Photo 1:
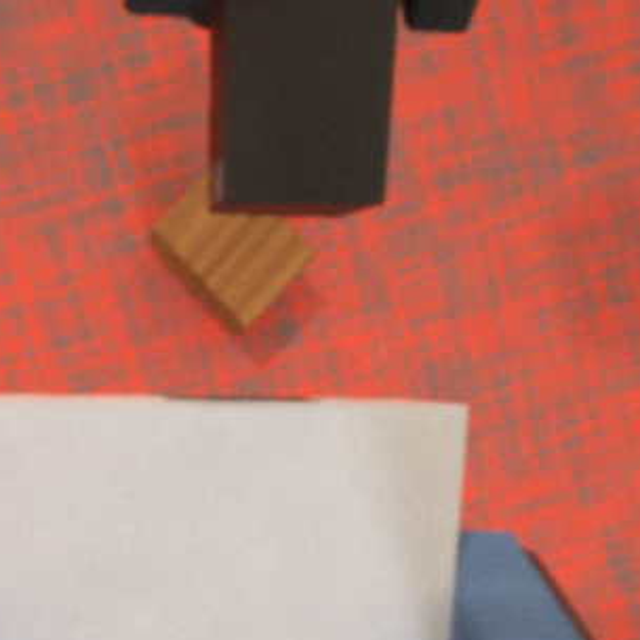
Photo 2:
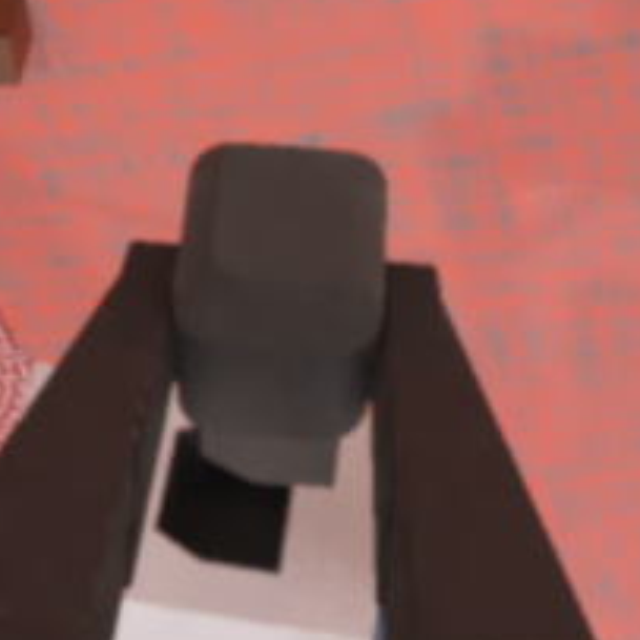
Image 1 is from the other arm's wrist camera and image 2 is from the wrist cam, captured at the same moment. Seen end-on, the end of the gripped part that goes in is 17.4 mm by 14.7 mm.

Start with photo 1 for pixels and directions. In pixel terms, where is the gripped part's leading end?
(287, 210)
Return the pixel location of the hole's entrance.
(240, 399)
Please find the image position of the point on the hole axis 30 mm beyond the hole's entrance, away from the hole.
(246, 75)
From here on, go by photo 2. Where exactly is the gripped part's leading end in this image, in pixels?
(273, 406)
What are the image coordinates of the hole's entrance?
(228, 488)
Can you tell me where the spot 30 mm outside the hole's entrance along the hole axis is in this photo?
(233, 360)
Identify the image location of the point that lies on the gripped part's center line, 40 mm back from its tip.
(283, 232)
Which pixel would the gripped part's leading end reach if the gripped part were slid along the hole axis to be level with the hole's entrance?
(267, 482)
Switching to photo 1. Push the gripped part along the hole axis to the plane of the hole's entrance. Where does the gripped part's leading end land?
(281, 399)
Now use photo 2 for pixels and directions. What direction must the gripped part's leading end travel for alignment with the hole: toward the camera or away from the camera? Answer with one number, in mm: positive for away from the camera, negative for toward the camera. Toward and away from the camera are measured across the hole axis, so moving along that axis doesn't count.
-1
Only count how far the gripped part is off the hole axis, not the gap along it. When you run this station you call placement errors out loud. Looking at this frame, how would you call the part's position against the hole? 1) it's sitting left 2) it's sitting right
2
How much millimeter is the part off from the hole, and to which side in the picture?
5 mm to the right
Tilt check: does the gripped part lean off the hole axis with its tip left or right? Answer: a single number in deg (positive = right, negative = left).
1
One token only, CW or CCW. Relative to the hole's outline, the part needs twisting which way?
CW
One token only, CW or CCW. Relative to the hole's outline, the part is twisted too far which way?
CCW
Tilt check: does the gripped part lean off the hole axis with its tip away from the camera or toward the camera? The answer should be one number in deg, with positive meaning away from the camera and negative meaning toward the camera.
5
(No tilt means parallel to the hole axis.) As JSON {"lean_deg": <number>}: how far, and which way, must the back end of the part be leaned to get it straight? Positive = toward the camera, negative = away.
{"lean_deg": -5}
